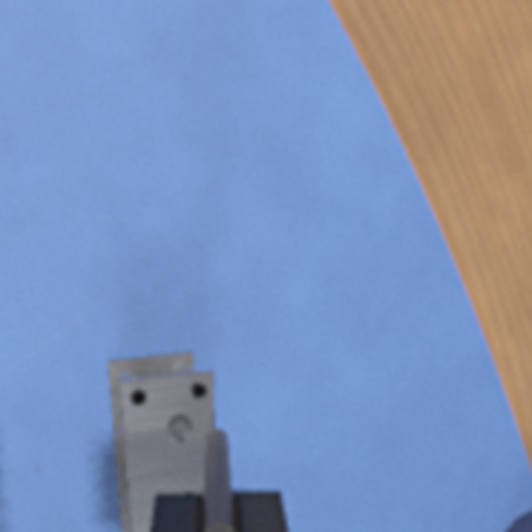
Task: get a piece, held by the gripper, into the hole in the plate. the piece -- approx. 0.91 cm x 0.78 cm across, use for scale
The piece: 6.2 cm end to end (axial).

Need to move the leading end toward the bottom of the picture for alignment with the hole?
no
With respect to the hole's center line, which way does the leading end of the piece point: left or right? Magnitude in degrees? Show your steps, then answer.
Leading end at (216, 439)
50 mm back along its center line: (218, 513)
If it were straight, that would be at (270, 507)
The difference has a component of 50.3 px left
At about 3.72 px/mm, that's 50.3 / 3.72 = 13.5 mm
Its back end leans asin(13.5 / 50) = 16° that way, so its leading end points right
So: right, 16°
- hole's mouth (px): (179, 426)
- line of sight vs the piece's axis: 22°
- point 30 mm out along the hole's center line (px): (203, 460)
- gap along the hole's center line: 10.7 mm
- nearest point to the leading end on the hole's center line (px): (187, 437)
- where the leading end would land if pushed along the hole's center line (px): (207, 428)
